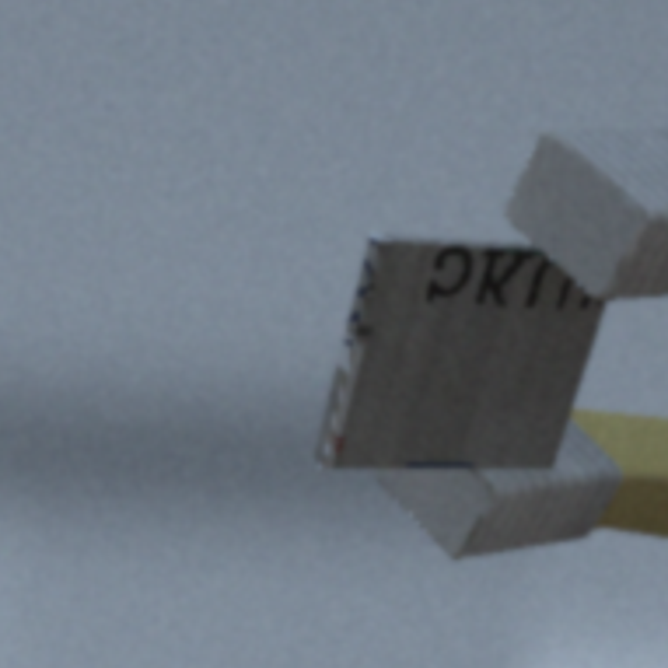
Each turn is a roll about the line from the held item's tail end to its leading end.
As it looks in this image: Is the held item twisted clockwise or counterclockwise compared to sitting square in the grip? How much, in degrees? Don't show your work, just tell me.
counterclockwise, 15°
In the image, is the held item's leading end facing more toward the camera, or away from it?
toward
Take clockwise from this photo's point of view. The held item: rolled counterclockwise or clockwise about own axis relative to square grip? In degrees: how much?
counterclockwise, 15°
